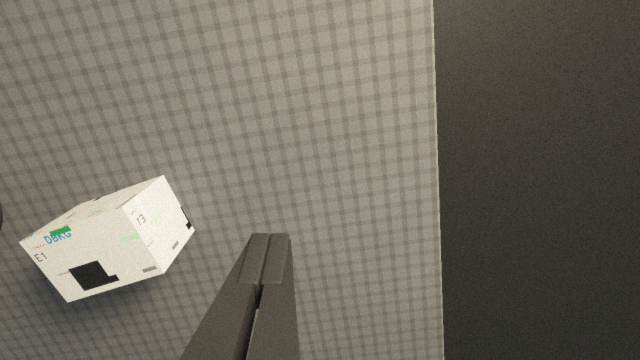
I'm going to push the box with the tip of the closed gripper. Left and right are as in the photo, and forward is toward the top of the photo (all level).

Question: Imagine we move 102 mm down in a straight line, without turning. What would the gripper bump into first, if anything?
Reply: Nothing
